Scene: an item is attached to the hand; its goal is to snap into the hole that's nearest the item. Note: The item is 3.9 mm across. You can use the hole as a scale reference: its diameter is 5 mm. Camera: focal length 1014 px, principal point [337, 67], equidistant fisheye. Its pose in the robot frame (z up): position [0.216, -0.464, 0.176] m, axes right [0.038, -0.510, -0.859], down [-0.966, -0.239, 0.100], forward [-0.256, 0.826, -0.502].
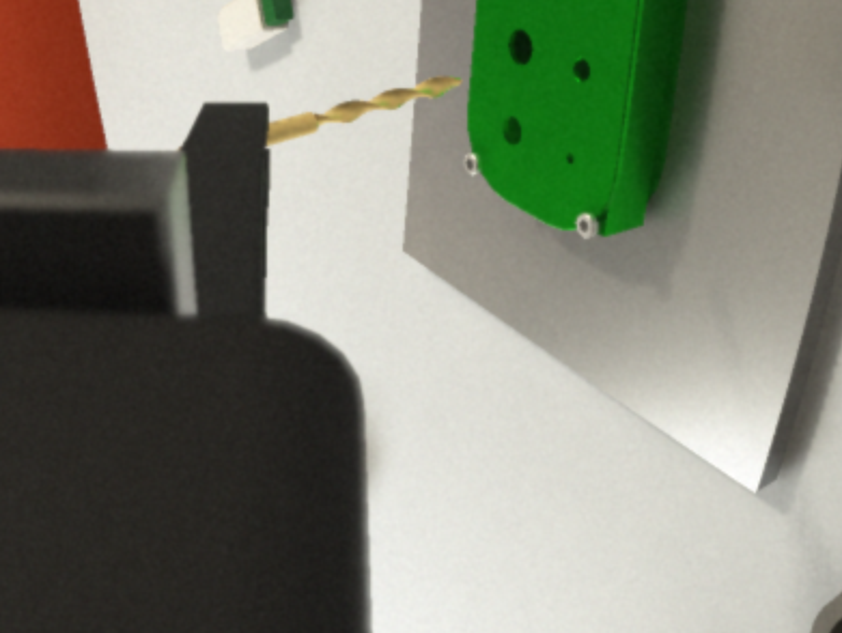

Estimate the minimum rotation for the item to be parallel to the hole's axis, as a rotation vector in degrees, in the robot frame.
[-1, 7, 0]
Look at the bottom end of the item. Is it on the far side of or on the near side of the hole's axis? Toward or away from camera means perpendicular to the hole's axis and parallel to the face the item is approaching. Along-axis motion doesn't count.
Near side
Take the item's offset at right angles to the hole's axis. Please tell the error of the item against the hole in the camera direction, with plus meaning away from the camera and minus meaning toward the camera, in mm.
-1 mm
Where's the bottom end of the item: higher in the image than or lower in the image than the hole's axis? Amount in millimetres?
1 mm higher
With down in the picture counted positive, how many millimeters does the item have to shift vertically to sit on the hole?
1 mm
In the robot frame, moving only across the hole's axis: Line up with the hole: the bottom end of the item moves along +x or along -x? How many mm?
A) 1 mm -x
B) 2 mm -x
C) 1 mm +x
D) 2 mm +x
B
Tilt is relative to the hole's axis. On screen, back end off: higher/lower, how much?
Lower, 7°
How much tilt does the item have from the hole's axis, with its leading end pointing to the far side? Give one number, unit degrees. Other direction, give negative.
-2
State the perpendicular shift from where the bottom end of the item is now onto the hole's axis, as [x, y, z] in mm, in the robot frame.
[-1.6, 0.8, 0.0]
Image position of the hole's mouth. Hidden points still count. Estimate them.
[581, 70]
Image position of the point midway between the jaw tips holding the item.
[238, 136]
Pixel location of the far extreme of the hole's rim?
[573, 71]
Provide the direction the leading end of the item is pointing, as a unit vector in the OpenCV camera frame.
[0.85, -0.22, 0.48]
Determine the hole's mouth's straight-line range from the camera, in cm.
22.0 cm
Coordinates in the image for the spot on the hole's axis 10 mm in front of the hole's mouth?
[547, 75]
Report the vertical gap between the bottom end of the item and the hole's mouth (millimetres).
35
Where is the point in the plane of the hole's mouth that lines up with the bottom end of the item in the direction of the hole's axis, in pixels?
[584, 64]
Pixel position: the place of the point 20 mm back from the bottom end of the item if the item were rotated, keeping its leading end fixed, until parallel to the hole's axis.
[368, 93]
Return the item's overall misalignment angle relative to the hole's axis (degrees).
7
